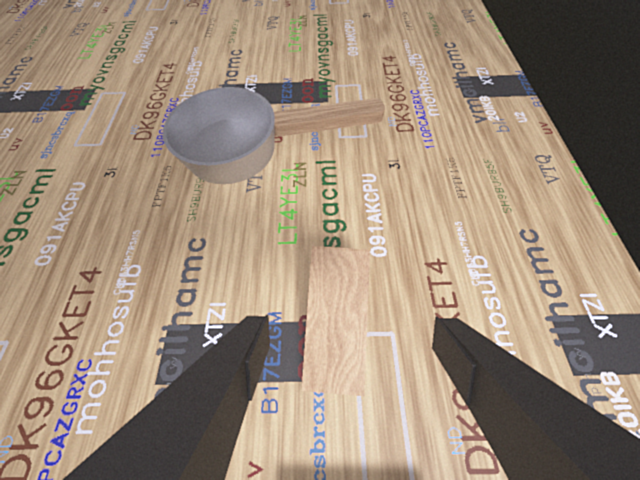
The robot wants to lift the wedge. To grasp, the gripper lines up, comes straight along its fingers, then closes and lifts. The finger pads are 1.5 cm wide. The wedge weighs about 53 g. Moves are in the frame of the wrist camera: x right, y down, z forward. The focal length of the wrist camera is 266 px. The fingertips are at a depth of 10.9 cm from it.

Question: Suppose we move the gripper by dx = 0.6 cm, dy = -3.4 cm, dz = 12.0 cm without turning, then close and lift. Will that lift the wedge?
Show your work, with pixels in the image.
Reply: Open fingertips: (302, 243) and (380, 244)
Their height above the table: 1.6 cm
Way in: clear.
The fingers overlap it by 2.8 cm from their tips.
Width at the pads: 4.5 cm
Once gripped, the pads press on it head-on.
Weight: about 53 g
Center of mass: (337, 301)
The pads can hold that.
Answer: Yes

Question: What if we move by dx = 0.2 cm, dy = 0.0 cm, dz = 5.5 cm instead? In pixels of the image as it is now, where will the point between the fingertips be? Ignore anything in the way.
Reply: (342, 300)

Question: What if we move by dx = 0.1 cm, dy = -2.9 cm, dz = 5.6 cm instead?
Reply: (341, 253)
